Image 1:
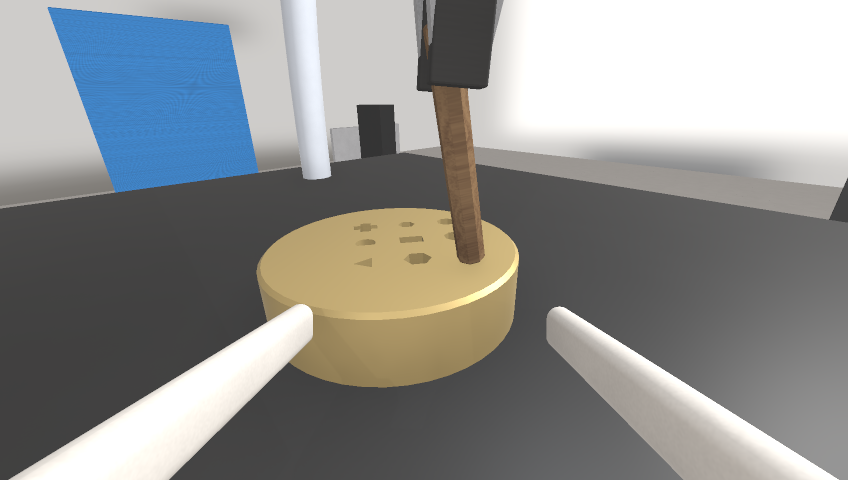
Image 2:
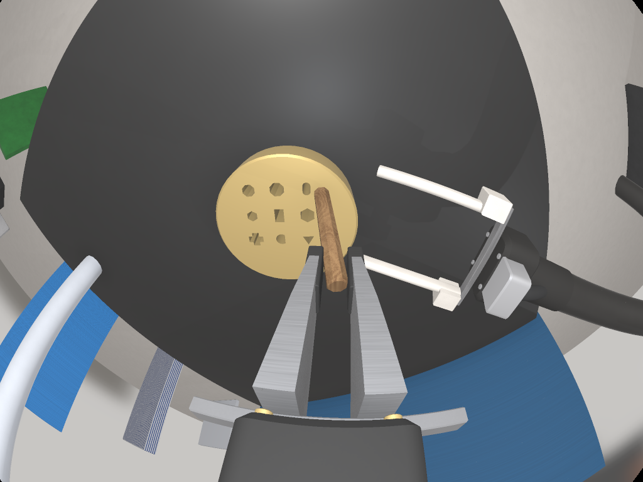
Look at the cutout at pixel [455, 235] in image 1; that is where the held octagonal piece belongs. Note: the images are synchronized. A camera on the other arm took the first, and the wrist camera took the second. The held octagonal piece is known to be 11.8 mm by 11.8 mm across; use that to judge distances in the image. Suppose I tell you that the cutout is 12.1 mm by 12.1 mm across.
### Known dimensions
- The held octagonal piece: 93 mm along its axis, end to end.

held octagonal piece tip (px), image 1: x=471, y=257
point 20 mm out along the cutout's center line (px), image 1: x=455, y=201
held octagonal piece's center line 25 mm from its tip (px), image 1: x=464, y=208
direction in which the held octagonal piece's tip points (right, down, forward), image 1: [0.17, 0.86, 0.49]
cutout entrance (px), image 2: x=276, y=189
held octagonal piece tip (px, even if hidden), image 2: x=321, y=192
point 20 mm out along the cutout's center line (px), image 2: x=272, y=199
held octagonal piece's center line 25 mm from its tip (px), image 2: x=324, y=210
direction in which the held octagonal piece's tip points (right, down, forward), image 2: [-0.08, -0.69, 0.72]
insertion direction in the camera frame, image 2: [0.02, -0.56, 0.83]
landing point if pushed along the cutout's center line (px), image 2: x=321, y=190
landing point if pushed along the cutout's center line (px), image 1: x=470, y=265
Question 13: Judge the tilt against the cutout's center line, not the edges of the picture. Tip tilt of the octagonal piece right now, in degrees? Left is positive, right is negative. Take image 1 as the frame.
-8°
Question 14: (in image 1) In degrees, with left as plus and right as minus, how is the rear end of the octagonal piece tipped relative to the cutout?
+8°
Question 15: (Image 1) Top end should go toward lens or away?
away
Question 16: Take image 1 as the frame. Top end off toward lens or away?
toward
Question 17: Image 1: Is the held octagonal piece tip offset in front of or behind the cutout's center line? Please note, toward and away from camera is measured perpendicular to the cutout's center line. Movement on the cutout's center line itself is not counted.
in front
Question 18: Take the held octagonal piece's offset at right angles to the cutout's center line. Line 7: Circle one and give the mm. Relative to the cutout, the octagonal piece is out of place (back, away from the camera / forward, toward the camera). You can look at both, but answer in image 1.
Forward, toward the camera, 36.6 mm
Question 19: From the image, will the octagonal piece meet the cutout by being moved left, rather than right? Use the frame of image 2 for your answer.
Yes
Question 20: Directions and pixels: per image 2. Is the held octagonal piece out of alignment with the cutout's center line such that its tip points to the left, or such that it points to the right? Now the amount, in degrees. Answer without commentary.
8 degrees left
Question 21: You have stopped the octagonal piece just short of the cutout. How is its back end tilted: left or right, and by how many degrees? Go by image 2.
Right, 8°
